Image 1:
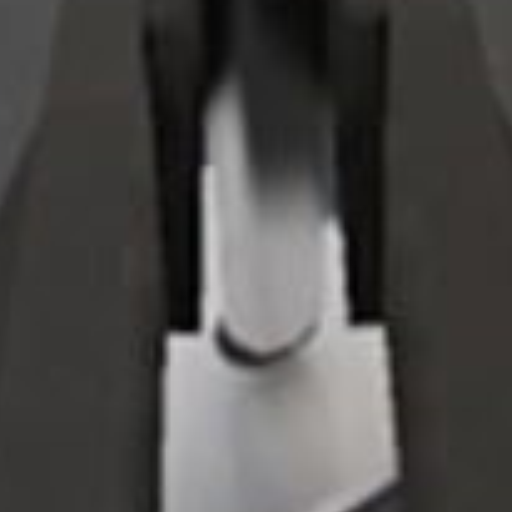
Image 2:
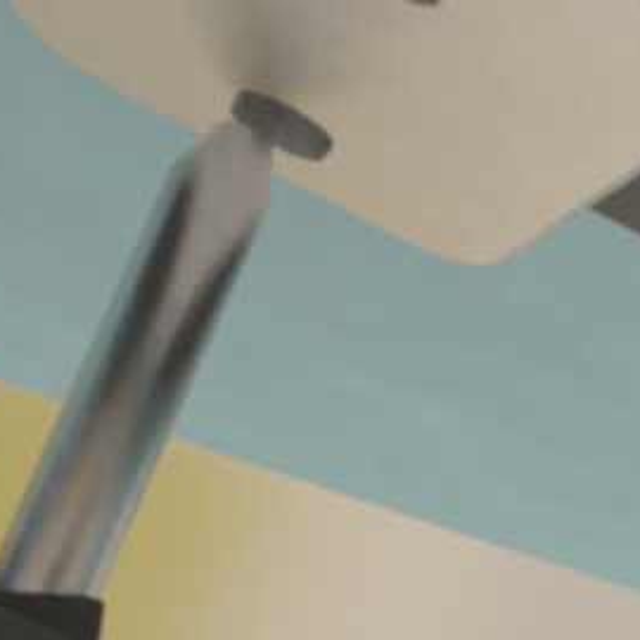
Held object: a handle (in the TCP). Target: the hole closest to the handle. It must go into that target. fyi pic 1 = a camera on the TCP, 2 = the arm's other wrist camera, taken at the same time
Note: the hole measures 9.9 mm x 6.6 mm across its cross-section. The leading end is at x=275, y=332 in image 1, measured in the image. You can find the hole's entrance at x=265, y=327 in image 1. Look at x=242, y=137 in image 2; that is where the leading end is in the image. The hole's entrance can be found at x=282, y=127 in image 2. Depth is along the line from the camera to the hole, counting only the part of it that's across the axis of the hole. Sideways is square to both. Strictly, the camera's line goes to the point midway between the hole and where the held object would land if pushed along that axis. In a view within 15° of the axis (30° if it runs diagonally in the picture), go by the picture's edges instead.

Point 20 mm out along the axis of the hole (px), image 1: x=259, y=206
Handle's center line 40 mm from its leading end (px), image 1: x=265, y=50
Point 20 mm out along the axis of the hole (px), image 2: x=175, y=369
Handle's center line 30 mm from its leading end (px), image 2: x=75, y=513
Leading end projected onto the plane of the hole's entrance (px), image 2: x=254, y=110
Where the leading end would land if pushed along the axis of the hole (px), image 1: x=275, y=344

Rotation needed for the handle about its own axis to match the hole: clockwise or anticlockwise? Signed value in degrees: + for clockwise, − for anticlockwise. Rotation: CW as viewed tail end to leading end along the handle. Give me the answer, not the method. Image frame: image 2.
-12

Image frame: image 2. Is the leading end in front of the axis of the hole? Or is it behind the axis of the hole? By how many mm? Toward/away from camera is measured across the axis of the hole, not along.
In front, 0.3 mm

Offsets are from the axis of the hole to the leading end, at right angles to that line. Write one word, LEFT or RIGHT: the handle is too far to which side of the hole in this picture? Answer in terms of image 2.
LEFT

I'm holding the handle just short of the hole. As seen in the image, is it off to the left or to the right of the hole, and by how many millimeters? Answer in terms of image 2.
To the left, 1.9 mm

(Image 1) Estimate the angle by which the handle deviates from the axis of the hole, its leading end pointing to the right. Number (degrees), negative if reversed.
0
